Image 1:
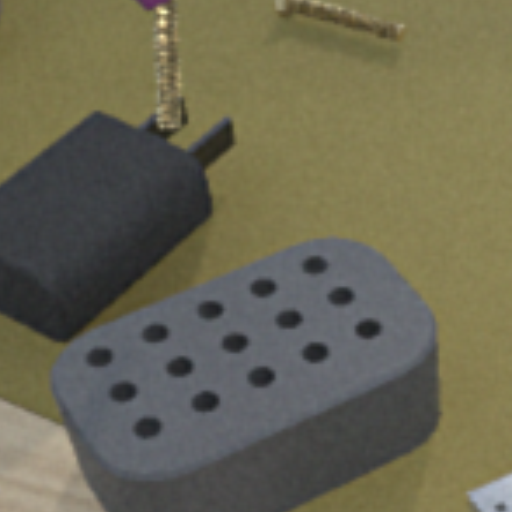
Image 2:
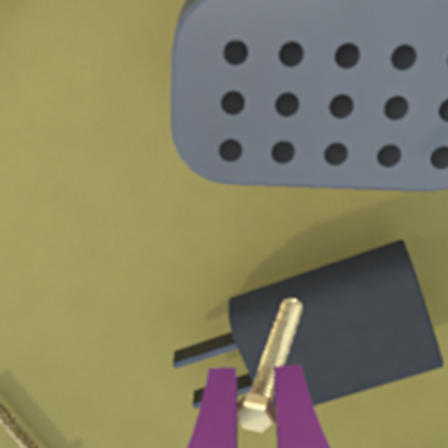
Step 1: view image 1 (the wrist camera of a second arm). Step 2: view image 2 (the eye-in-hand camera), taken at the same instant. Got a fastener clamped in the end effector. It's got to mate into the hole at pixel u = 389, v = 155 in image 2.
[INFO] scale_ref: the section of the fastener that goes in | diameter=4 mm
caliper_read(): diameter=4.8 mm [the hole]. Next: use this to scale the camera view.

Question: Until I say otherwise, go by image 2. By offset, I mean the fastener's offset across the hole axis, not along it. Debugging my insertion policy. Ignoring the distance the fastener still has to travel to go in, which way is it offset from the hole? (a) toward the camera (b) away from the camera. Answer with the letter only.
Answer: b

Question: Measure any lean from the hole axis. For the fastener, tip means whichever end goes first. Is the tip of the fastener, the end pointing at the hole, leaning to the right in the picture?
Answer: Yes

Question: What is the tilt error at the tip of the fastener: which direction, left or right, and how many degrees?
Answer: Right, 17°

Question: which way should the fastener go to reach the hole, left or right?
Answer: right

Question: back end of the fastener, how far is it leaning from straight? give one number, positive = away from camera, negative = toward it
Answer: +5°

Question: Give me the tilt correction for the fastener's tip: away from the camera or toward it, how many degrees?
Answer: Away from the camera, 5°

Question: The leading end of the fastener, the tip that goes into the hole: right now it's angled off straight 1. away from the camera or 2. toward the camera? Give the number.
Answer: 2
